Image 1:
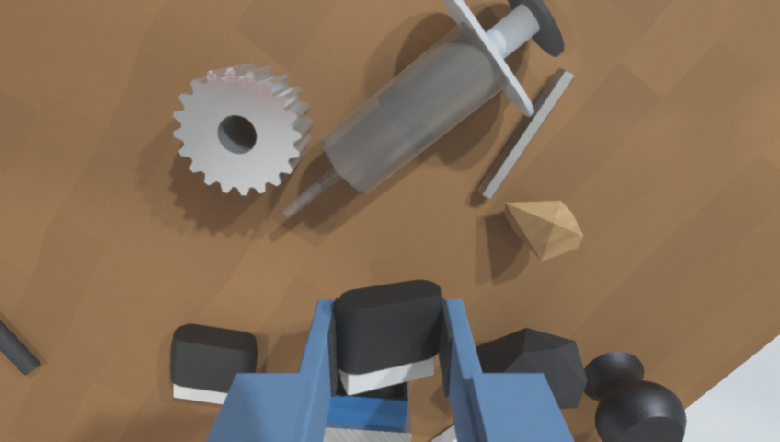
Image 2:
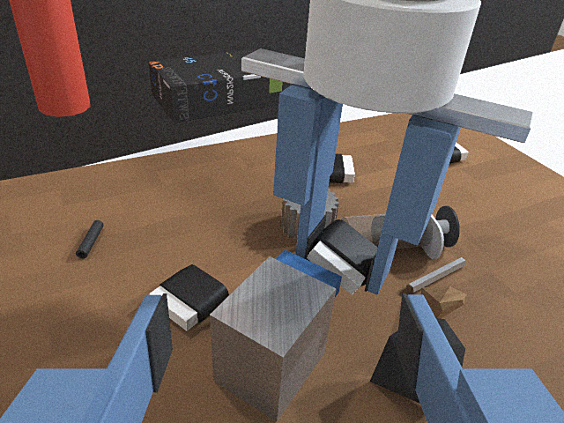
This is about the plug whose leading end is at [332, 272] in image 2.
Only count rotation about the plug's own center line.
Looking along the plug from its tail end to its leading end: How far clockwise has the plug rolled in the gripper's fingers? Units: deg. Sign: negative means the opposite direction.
-22

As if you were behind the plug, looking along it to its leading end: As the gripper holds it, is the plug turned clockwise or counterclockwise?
Counterclockwise

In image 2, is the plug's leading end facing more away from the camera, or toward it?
Toward

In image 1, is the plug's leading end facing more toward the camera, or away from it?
Away

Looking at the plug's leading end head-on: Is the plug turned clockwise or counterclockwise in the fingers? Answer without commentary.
Clockwise
